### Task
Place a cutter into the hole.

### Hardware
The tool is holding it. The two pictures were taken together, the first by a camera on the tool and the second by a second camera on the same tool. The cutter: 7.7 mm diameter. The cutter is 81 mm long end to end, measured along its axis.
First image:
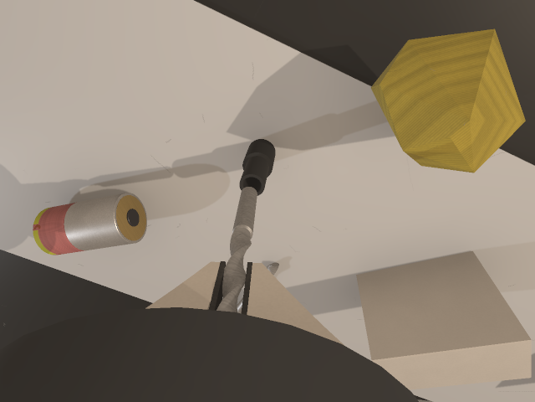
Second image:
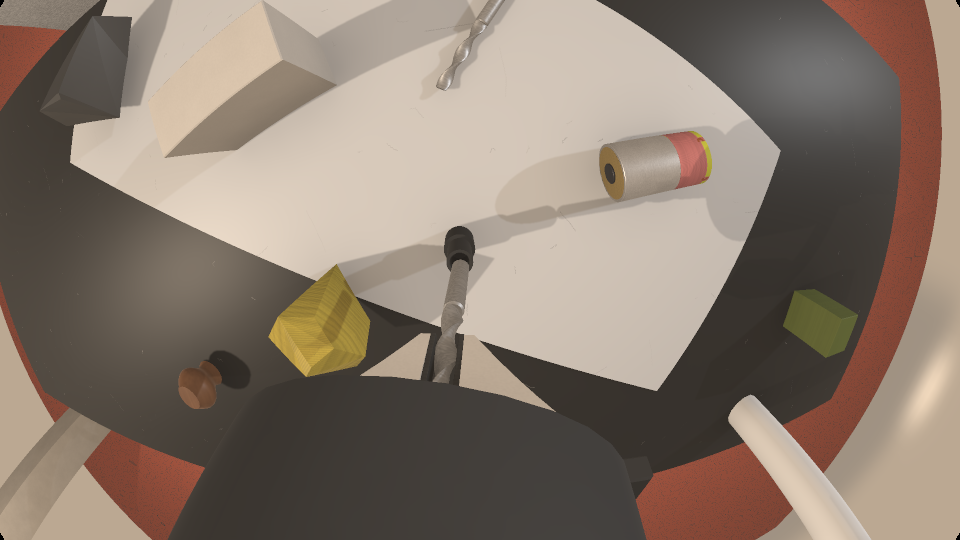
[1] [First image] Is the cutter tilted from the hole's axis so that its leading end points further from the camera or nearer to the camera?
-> further

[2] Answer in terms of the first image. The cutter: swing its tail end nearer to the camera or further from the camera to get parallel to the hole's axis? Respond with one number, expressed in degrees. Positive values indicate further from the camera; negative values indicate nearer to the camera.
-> +7.1
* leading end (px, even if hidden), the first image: (249, 193)
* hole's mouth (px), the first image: (252, 185)
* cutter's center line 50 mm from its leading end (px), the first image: (238, 256)
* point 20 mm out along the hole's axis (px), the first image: (245, 208)
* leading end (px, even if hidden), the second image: (460, 266)
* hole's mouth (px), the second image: (459, 262)
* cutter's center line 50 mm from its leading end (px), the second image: (449, 334)
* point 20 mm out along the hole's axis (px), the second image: (460, 278)
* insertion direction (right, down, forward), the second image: [-0.06, -0.34, 0.94]
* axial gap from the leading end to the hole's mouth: 6.8 mm
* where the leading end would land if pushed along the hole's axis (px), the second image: (460, 261)
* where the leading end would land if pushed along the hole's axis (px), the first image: (251, 186)
